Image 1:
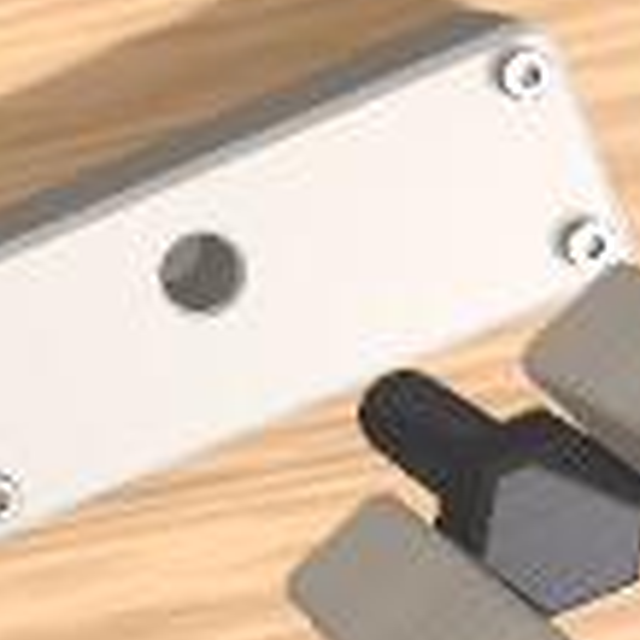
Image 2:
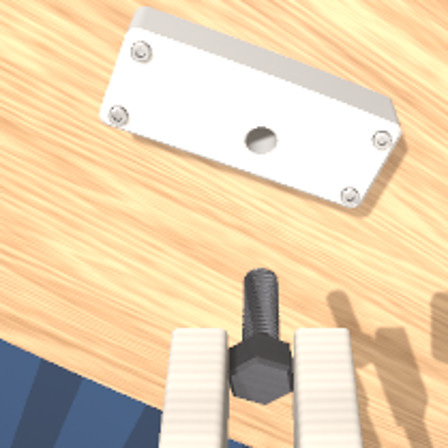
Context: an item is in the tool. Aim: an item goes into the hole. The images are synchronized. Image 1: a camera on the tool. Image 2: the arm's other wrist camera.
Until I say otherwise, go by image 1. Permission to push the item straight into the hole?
Yes. It's lined up and straight, so guide it straight in.

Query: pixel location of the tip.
[402, 412]

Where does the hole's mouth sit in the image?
[201, 273]

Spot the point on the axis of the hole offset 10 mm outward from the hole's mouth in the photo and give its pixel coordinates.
[226, 291]

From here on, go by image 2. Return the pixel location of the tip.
[260, 280]

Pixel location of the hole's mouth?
[261, 142]

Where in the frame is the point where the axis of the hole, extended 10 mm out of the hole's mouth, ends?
[261, 160]

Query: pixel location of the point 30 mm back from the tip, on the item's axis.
[261, 379]

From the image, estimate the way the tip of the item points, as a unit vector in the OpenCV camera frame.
[0.01, -0.61, 0.79]

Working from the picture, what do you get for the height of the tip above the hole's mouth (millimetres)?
61.6 mm

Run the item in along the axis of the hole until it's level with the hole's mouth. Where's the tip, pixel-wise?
[261, 142]

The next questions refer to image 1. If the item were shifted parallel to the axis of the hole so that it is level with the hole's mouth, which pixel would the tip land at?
[201, 272]

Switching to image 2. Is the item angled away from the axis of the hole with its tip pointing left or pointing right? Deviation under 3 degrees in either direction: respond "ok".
ok
